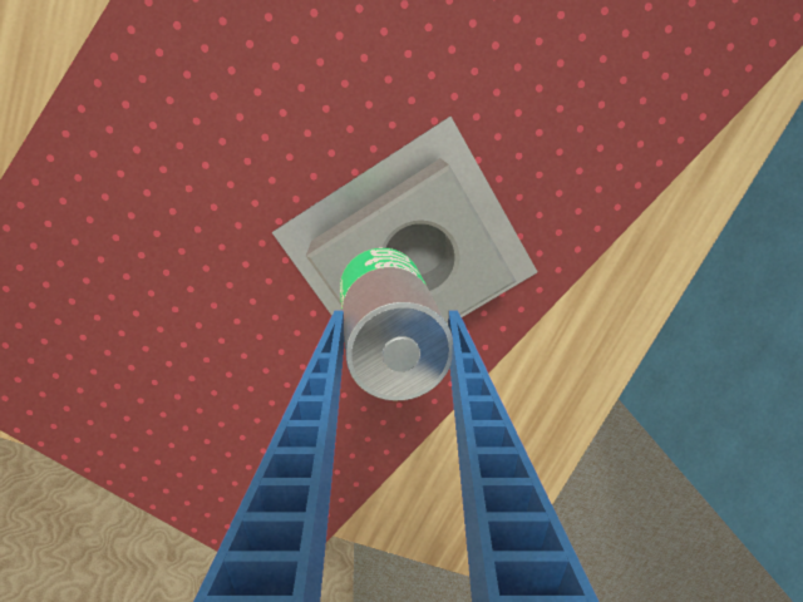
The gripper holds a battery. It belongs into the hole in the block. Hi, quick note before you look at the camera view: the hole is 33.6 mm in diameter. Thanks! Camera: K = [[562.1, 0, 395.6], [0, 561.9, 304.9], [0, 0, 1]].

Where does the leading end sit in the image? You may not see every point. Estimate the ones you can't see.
(380, 287)
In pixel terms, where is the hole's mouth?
(419, 260)
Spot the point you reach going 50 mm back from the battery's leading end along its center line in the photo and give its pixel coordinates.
(396, 338)
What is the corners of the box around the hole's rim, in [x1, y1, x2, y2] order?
[384, 224, 455, 294]
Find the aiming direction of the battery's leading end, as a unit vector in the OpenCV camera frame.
[-0.12, -0.36, 0.93]
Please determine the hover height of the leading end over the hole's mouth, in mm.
37.4 mm
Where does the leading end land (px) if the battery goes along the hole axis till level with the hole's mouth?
(378, 262)
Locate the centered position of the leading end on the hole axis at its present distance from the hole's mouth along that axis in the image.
(428, 284)
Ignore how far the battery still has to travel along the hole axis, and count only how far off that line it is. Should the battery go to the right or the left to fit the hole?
It should go to the right.
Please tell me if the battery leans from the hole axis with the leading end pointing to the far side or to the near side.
near side
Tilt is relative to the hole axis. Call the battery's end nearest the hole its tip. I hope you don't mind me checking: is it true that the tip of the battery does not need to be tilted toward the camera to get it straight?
Yes
